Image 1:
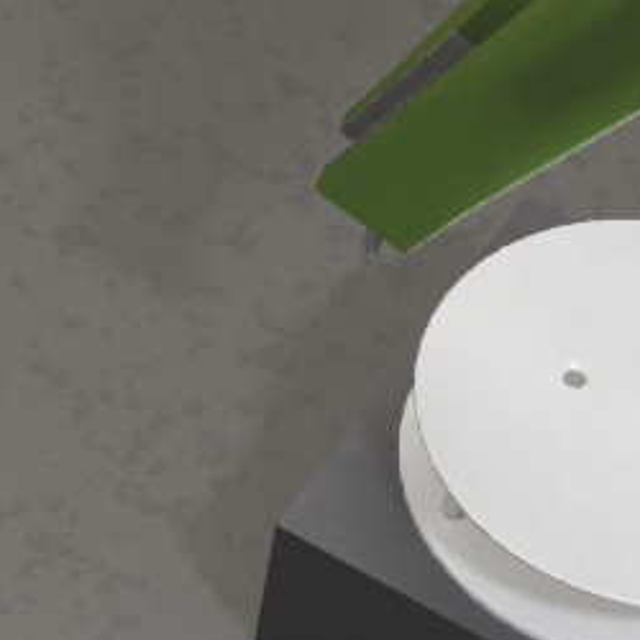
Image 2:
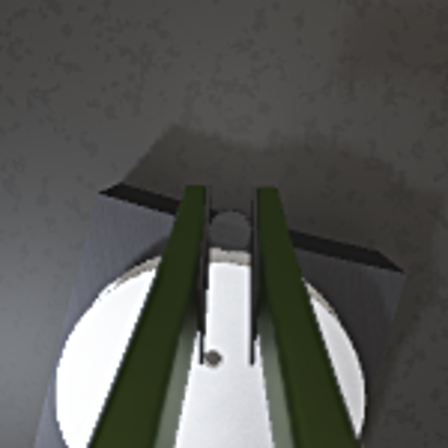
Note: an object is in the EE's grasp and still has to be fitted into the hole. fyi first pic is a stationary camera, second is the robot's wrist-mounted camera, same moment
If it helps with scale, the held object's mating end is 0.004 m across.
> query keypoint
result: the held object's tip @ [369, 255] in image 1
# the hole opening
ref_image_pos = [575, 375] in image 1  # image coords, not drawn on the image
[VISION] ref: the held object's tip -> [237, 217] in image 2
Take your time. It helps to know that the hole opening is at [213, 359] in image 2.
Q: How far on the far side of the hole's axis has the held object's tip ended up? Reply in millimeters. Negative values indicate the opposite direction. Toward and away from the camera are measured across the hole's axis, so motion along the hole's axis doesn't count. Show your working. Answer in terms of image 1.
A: Image 1: tip at [369, 255], hole at [575, 375]
Image 2: tip at [237, 217], hole at [213, 359]
Let g be the gap along the axis, d the offset away from image 1's camera, and s the offset to the right in image 1
s ≈ -43.8 mm
In image 1 it looks 10.6 mm out along the axis: 0.64 g + 0.77 d + 0.05 s = 10.6
In image 2 it looks 3.2 mm across the axis (right is positive): 0.99 d + 0.12 s = 3.2
Solving: g = 9.7 mm, d = 8.5 mm
So: 8.5

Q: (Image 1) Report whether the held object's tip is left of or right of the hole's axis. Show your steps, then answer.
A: Tip at [369, 255], hole at [575, 375]
Gap along the axis ≈ 10.0 mm
Pushed straight in, it lands at [362, 289]
Its miss has a component of 228.5 px left
Scale that way ≈ 5.22 px/mm
Offset = 228.5 / 5.22 = 43.8 mm
So: Left
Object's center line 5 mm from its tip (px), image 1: [371, 239]
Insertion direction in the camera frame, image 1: [-0.01, 0.54, 0.84]
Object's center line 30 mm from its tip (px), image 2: [230, 230]
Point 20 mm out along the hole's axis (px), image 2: [211, 383]
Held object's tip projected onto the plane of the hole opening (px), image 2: [237, 212]

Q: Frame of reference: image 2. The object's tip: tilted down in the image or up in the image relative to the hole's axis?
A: Down

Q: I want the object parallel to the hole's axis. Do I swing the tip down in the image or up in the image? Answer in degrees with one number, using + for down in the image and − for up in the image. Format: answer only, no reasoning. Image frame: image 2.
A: -2

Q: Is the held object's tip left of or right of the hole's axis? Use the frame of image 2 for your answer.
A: Right

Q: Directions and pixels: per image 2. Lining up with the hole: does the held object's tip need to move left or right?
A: Left
